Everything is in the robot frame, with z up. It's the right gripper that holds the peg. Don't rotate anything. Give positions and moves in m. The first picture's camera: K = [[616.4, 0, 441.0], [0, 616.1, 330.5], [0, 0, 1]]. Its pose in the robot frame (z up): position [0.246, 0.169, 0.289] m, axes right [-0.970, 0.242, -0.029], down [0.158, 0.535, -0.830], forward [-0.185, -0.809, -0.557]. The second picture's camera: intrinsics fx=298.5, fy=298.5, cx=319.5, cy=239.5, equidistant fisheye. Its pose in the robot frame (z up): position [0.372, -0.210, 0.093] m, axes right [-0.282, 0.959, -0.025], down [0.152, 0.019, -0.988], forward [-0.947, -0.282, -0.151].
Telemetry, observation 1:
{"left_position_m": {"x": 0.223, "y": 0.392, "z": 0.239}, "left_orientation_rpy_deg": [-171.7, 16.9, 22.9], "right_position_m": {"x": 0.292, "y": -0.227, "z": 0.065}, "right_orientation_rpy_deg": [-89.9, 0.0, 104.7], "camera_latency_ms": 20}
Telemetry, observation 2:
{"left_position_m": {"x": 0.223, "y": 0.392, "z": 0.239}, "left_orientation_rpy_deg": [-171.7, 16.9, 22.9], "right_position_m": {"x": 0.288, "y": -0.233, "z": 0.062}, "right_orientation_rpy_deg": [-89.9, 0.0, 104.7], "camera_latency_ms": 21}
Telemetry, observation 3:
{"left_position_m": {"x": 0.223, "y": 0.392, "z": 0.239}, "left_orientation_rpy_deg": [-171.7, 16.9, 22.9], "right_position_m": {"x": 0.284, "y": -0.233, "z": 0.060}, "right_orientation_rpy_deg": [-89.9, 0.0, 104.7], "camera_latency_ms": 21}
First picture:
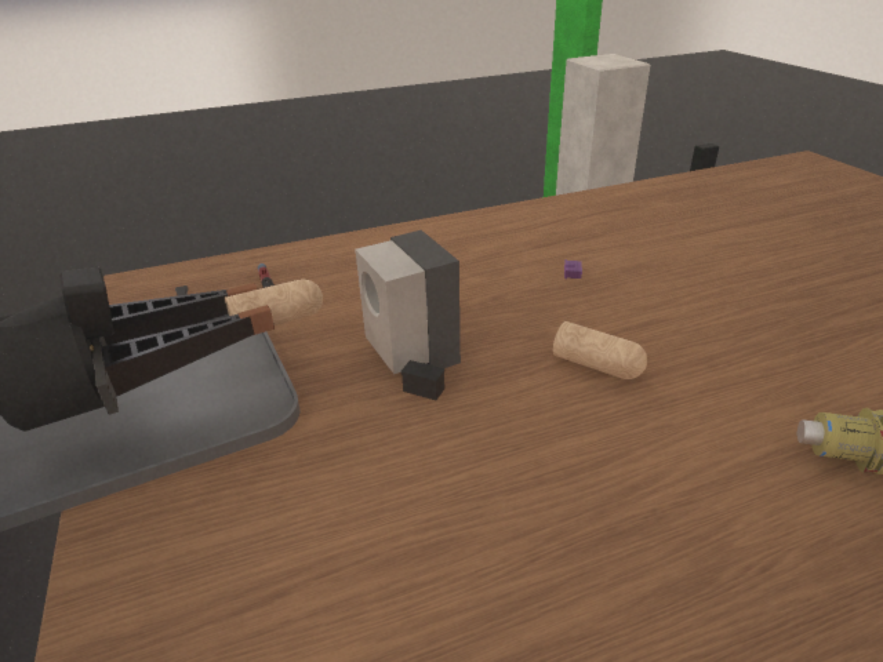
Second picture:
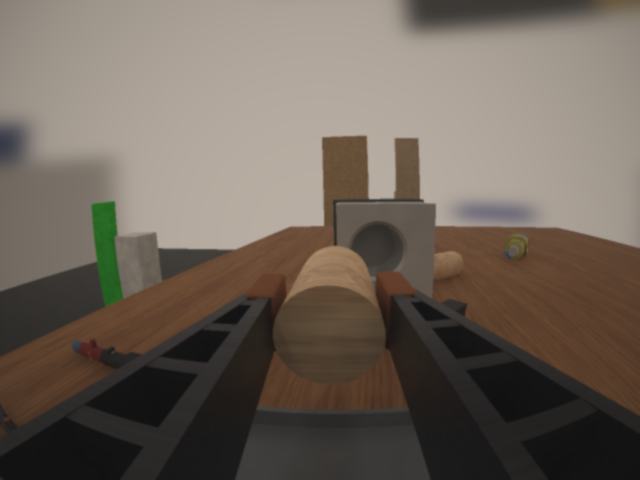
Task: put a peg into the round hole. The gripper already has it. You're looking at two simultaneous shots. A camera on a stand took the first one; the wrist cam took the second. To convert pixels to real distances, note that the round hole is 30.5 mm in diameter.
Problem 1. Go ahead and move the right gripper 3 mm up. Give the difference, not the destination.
{"x": 0.000, "y": 0.000, "z": 0.003}
